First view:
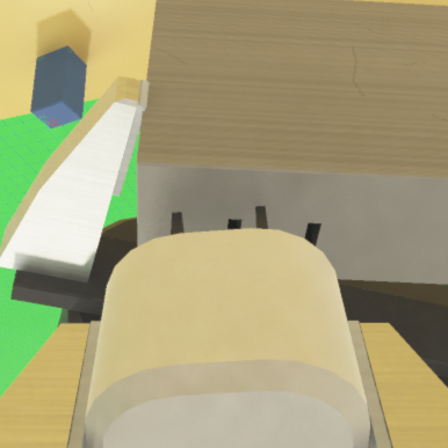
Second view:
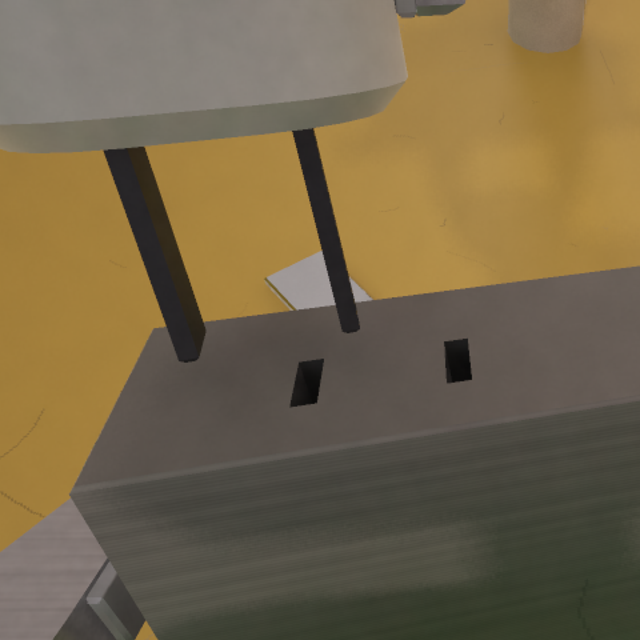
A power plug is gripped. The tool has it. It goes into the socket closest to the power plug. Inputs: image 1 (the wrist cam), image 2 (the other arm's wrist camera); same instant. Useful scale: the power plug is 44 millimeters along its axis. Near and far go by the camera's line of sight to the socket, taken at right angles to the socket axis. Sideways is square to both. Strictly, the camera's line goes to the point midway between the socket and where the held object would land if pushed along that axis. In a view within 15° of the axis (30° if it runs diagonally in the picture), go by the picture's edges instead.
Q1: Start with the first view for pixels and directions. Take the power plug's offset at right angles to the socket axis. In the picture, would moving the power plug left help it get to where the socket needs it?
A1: No
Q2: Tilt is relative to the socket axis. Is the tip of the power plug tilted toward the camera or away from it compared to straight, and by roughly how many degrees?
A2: Away from the camera, 8°
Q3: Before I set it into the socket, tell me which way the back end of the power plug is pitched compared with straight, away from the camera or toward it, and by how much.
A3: Toward the camera by 8°
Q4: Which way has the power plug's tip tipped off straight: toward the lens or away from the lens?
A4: Away from the lens, by 8°.
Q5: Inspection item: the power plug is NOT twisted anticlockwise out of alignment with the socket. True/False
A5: False
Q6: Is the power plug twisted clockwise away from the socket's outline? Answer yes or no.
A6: No
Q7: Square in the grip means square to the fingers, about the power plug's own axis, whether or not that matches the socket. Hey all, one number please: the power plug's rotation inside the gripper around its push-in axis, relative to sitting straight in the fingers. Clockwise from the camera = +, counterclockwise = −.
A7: -5°
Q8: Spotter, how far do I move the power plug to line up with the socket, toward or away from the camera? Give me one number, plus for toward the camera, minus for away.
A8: -6 mm
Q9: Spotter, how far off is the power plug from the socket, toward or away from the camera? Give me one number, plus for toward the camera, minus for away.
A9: +6 mm
